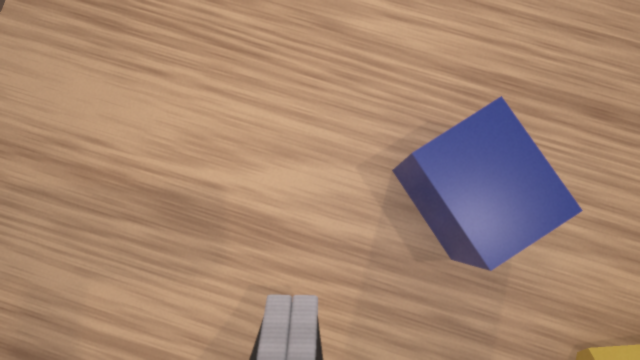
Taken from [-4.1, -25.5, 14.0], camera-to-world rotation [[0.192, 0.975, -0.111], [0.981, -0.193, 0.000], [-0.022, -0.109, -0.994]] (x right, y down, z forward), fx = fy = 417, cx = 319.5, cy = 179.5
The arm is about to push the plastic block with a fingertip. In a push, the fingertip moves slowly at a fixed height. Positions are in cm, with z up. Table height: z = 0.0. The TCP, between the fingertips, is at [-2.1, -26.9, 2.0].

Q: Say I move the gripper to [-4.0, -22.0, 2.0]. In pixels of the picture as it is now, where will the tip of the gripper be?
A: [448, 204]

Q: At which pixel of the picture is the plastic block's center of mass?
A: [473, 187]

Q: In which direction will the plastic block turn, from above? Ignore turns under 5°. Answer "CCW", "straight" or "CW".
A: straight
